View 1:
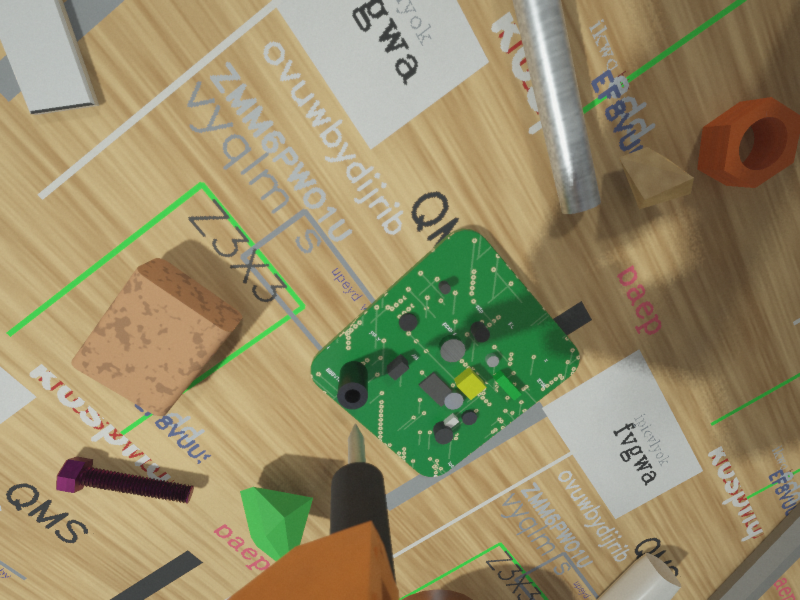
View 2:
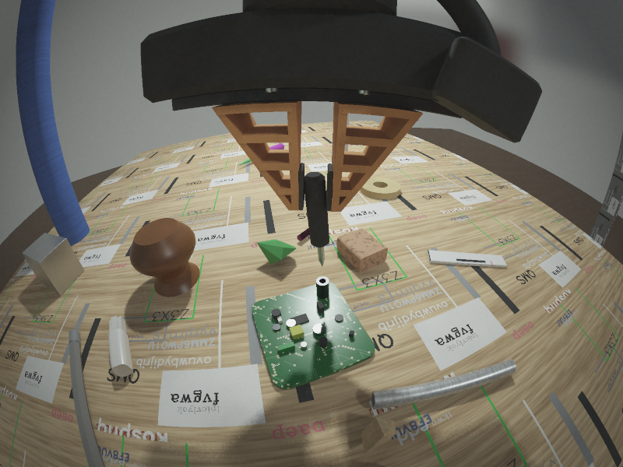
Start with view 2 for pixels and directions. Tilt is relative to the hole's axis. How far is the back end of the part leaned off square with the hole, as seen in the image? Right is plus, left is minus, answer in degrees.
-3°
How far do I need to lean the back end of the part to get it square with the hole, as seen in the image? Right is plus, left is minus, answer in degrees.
3°
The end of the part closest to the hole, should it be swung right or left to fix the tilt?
It should be swung left.
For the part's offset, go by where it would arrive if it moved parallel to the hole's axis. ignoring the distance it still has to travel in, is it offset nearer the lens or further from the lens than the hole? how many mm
nearer the lens, 1.1 mm
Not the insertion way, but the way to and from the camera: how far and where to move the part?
1.1 mm farther from the camera
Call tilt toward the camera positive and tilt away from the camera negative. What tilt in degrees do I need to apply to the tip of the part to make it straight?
+2°
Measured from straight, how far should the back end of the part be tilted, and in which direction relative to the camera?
2°, away from the camera
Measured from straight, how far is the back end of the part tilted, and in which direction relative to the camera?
2°, toward the camera
